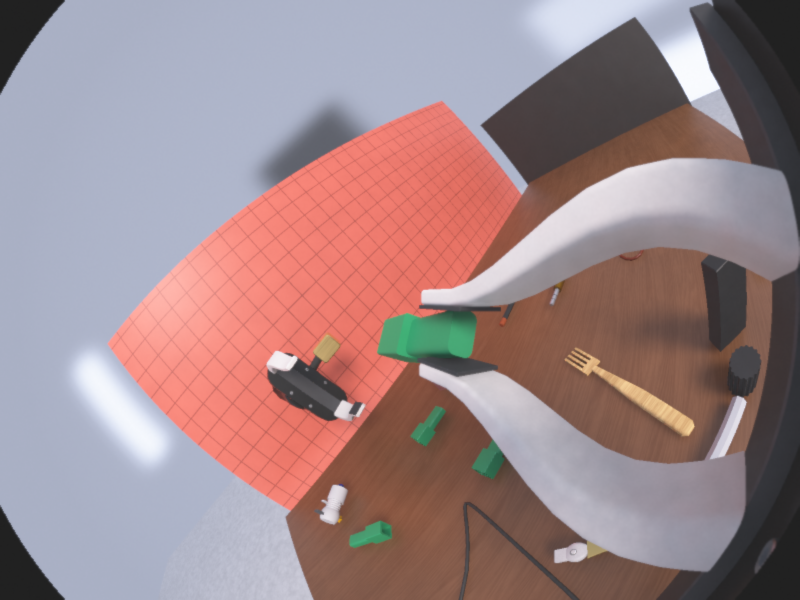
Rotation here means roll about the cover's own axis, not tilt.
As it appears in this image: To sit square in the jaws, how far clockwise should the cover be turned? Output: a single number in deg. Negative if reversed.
-18

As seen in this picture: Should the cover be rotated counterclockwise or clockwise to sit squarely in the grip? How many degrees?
counterclockwise, 18°

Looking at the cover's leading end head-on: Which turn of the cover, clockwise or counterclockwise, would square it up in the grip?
clockwise

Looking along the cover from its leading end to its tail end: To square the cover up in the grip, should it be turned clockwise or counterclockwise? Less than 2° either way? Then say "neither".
clockwise
